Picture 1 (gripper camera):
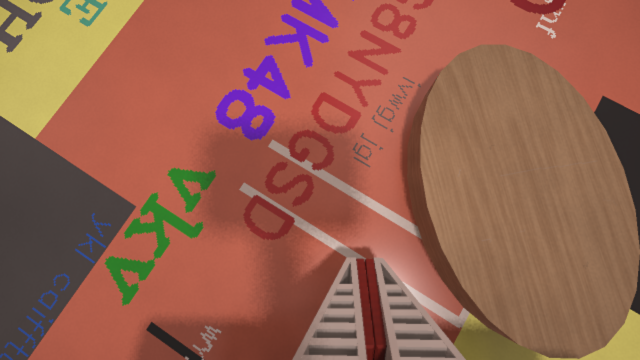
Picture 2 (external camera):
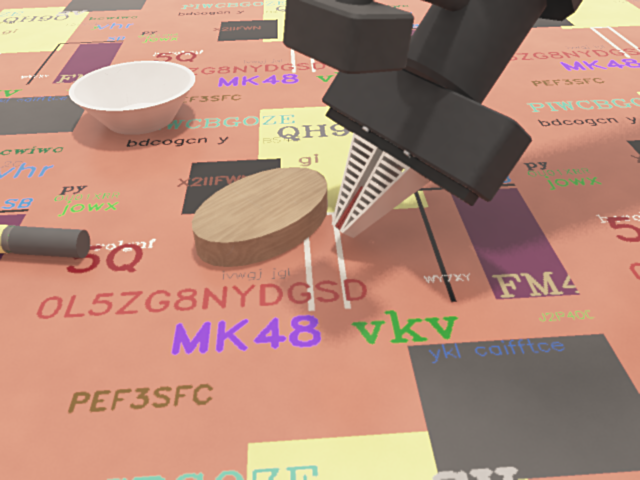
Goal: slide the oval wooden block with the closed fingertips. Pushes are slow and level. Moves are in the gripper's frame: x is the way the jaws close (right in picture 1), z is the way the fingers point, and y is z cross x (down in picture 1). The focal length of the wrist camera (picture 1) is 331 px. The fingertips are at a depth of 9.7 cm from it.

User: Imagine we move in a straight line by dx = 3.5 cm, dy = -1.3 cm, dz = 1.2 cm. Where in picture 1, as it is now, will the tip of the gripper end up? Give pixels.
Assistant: (478, 211)

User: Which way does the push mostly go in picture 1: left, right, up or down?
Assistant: right

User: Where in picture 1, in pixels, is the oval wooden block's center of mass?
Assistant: (509, 191)

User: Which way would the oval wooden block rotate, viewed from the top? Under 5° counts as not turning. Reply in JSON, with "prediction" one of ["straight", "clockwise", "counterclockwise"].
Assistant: {"prediction": "straight"}
